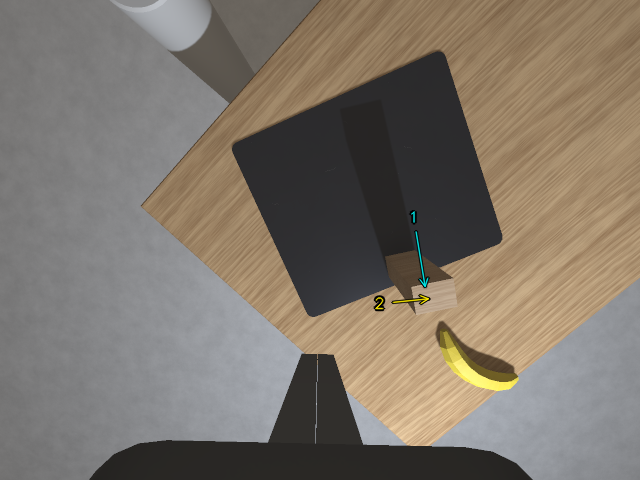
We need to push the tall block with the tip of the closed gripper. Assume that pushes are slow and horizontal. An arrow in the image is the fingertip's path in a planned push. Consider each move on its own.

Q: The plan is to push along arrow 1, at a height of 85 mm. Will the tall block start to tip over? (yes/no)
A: yes

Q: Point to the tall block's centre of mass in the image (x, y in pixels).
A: (415, 277)

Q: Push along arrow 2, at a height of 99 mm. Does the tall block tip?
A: Yes.
